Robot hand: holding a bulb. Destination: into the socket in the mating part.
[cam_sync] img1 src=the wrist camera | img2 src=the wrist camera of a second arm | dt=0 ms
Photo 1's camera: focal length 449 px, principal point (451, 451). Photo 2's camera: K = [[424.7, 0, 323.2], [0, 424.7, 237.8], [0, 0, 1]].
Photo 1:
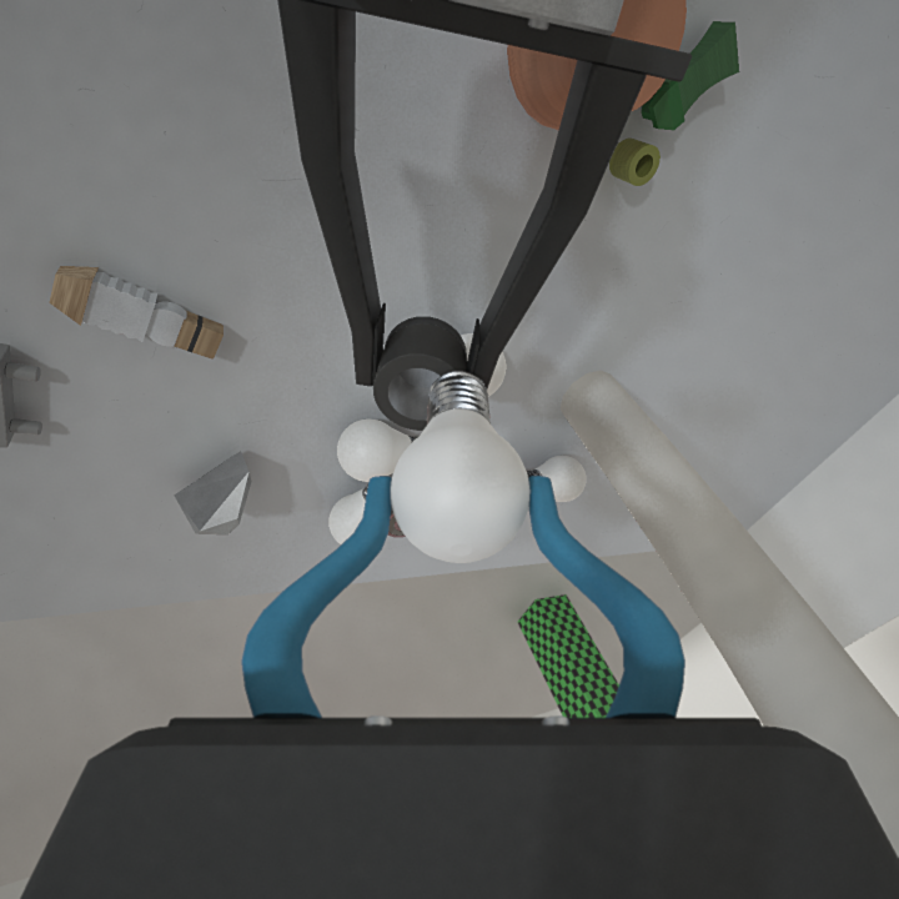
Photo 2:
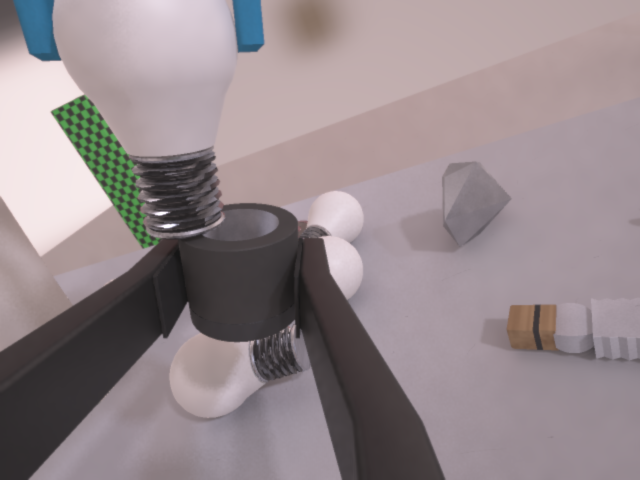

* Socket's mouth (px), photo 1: (419, 395)
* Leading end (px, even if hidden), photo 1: (458, 395)
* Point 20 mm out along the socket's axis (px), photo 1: (414, 424)
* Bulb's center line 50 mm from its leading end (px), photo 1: (459, 480)
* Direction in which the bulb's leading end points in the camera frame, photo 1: [0.00, -0.69, 0.72]
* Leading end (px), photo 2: (186, 224)
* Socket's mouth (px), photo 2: (238, 223)
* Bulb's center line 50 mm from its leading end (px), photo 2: (156, 62)
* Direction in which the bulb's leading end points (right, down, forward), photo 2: [0.04, 0.91, 0.41]
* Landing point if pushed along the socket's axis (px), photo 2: (187, 228)
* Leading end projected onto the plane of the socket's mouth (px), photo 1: (458, 393)
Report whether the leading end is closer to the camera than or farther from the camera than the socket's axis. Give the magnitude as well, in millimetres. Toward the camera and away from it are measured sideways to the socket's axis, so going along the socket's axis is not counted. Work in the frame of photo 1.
Closer, 3.4 mm
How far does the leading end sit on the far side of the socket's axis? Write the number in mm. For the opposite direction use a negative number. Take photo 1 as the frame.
-3.4
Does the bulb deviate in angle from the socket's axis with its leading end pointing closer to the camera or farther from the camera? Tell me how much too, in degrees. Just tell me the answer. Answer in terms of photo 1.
Closer, 1°
